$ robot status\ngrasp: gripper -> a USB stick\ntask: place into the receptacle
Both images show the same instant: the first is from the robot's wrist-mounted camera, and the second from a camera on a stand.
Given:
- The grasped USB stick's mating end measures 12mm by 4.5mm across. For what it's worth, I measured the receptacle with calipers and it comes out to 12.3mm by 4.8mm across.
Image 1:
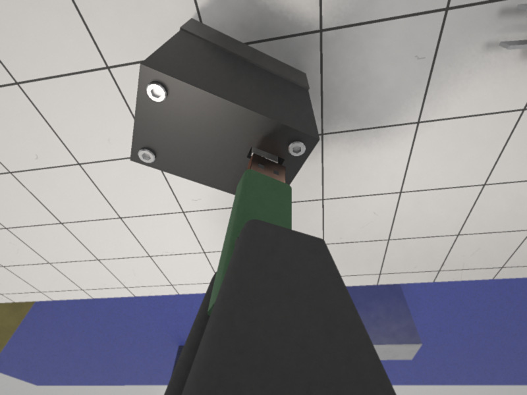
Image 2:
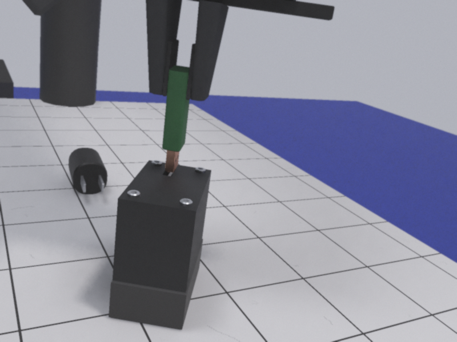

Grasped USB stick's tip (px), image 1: [267, 164]
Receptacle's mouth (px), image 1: [265, 158]
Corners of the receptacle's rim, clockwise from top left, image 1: [251, 146], [285, 159], [278, 169], [246, 157]
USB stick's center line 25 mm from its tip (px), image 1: [260, 217]
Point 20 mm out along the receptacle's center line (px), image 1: [263, 198]
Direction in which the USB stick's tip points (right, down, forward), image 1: [0.08, -0.67, 0.74]
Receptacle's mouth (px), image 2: [169, 171]
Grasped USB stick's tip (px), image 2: [171, 167]
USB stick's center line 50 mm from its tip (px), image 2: [181, 72]
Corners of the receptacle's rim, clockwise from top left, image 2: [167, 167], [176, 168], [171, 176], [162, 174]
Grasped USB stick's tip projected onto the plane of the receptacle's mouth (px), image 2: [171, 171]
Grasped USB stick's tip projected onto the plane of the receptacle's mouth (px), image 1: [267, 161]

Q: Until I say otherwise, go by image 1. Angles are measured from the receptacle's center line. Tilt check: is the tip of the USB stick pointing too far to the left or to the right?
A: right

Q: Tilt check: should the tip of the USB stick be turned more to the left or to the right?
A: left

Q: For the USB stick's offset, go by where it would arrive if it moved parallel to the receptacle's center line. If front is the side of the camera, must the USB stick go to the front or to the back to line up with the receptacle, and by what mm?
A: To the front, 1 mm.

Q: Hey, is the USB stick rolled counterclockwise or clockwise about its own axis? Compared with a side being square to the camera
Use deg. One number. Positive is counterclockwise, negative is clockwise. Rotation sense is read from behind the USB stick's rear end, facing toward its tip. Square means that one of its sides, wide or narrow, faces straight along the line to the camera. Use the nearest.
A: -19
